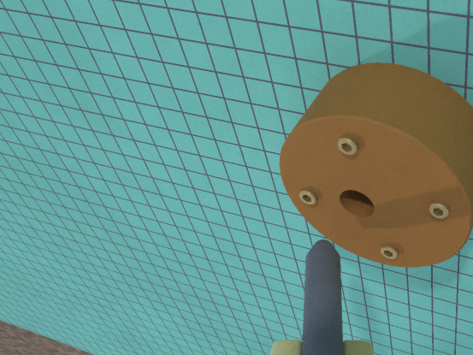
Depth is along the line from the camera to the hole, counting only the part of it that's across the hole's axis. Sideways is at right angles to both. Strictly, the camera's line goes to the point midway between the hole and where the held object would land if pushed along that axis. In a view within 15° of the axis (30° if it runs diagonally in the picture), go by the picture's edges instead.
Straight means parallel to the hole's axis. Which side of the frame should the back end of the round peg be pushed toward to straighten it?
Left
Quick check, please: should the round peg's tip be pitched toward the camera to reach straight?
Yes
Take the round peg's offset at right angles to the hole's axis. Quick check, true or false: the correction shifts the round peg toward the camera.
True
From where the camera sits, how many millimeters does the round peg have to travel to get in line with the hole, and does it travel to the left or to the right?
2.2 mm, to the right
